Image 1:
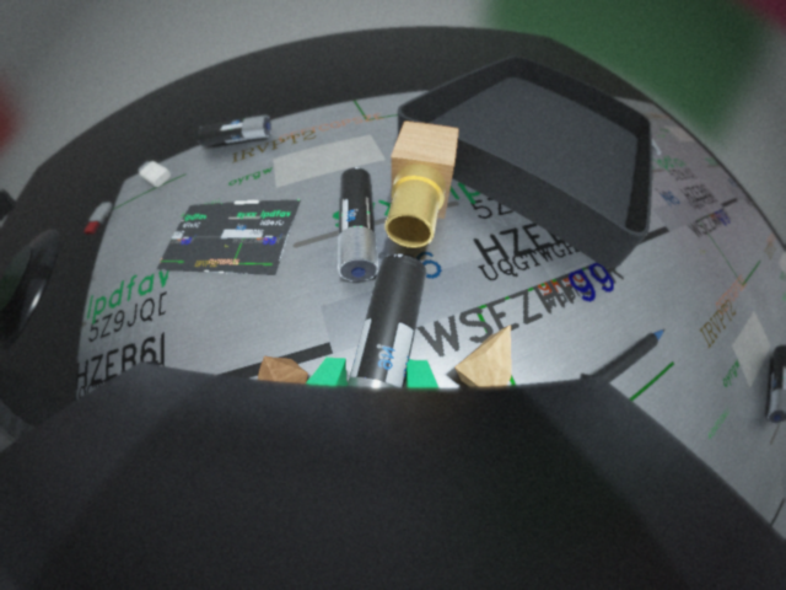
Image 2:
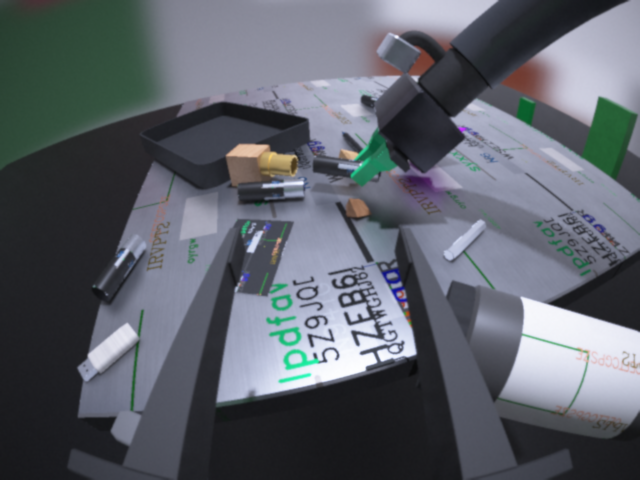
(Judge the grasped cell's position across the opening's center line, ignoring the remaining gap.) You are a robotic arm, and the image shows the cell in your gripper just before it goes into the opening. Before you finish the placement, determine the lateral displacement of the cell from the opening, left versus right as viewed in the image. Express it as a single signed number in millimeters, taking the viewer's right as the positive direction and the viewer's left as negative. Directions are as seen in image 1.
+1.4 mm
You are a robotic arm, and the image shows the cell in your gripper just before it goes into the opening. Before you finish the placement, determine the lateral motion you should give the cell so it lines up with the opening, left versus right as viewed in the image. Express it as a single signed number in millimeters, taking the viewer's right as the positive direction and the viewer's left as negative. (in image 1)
-1.4 mm
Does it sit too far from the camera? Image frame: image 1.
No.
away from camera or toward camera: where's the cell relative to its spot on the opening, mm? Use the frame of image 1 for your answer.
toward camera, 3.8 mm
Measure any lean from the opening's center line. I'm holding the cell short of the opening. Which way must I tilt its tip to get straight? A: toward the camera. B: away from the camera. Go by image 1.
B
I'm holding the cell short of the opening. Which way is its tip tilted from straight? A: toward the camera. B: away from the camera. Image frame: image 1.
A
